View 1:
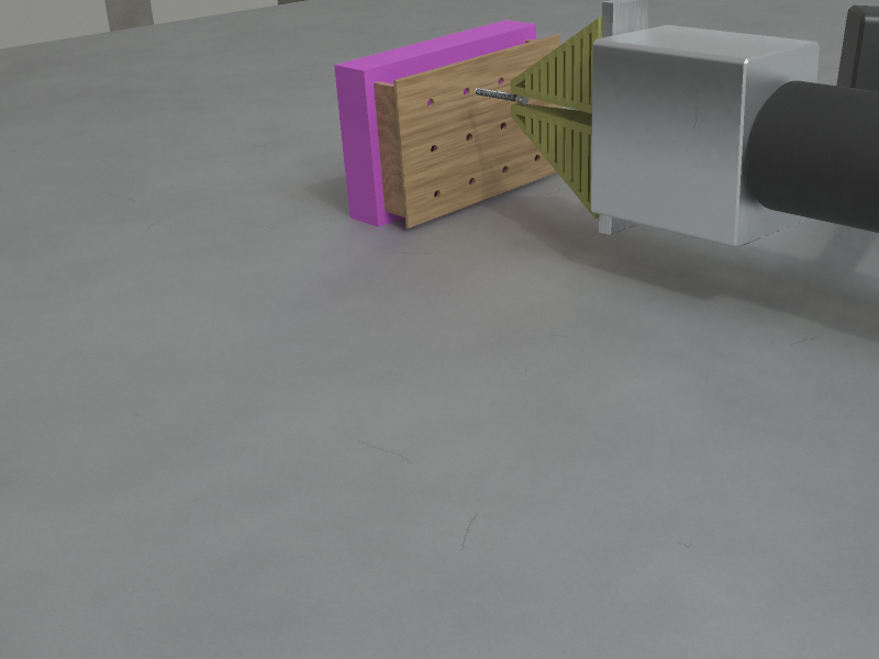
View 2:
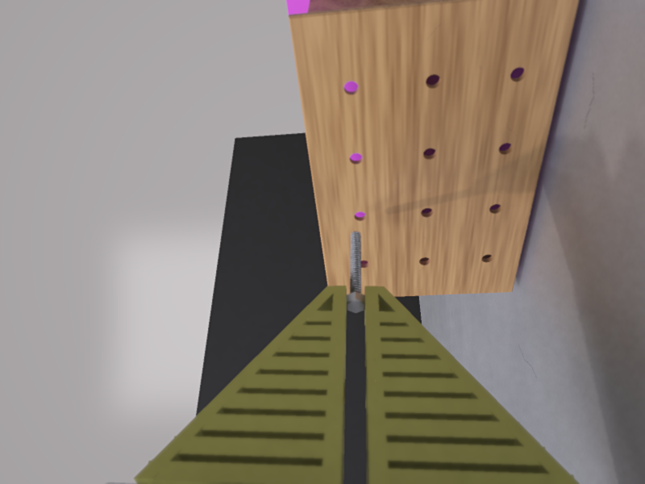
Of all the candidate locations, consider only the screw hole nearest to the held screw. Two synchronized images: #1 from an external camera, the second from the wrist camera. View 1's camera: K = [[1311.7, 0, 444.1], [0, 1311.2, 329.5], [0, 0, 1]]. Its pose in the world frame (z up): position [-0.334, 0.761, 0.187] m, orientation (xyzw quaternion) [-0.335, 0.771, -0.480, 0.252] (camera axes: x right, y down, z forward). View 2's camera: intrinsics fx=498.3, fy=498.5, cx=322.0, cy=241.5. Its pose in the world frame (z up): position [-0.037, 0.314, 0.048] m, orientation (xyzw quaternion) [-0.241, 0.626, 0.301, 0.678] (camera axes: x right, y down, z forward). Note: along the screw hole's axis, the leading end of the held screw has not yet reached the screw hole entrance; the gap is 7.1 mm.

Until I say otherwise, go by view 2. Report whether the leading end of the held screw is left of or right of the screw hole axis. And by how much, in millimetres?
left, 1.4 mm

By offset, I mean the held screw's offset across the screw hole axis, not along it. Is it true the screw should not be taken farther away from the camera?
Yes
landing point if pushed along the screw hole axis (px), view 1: [465, 88]
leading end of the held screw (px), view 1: [477, 91]
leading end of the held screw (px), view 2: [355, 234]
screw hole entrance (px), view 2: [360, 216]
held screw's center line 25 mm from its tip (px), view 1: [521, 99]
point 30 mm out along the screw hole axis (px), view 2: [362, 293]
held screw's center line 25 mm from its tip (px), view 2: [355, 300]
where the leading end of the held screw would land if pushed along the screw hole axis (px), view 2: [355, 218]
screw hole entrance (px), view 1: [466, 91]

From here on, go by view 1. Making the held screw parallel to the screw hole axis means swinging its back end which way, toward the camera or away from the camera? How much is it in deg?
0°

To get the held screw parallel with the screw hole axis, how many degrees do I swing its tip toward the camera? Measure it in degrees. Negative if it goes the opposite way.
0
